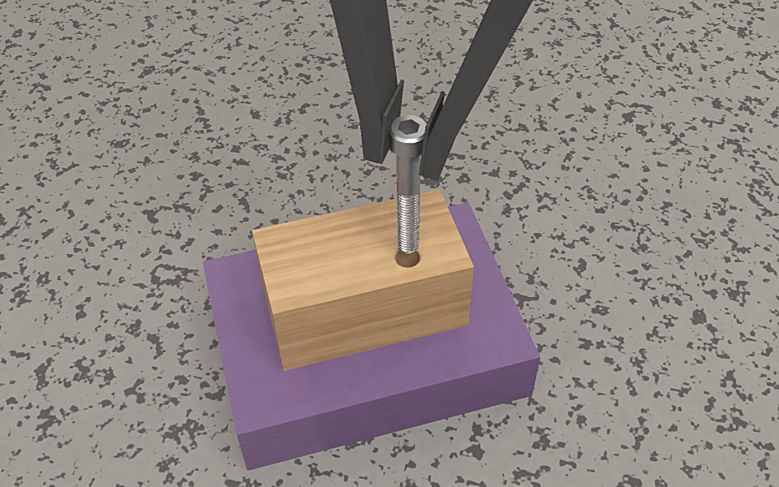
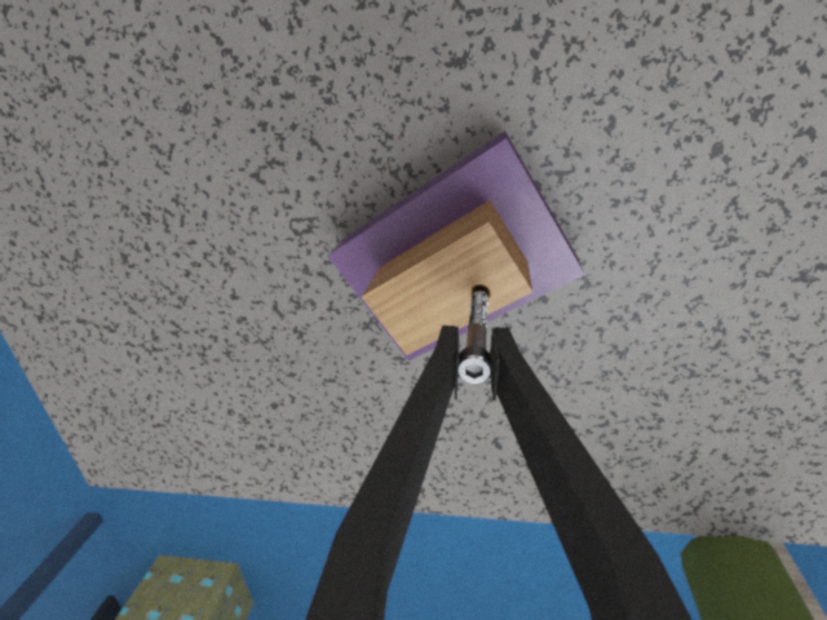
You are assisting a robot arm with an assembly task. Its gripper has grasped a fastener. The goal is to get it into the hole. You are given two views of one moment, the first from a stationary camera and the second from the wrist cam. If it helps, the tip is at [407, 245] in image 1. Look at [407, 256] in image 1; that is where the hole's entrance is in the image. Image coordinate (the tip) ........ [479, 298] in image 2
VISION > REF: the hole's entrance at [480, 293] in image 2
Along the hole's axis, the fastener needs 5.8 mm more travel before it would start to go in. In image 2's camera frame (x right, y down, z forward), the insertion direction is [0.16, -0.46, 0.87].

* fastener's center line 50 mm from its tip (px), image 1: [408, 143]
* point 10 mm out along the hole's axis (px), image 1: [407, 238]
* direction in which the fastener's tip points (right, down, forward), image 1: [0.01, 0.64, 0.77]
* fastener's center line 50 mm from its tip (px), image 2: [475, 360]
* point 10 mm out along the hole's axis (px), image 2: [479, 303]
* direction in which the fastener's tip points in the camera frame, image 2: [0.16, -0.46, 0.87]
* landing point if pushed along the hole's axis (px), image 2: [480, 293]
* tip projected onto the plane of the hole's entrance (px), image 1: [407, 255]
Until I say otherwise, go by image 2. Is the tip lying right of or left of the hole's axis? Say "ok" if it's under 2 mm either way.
ok
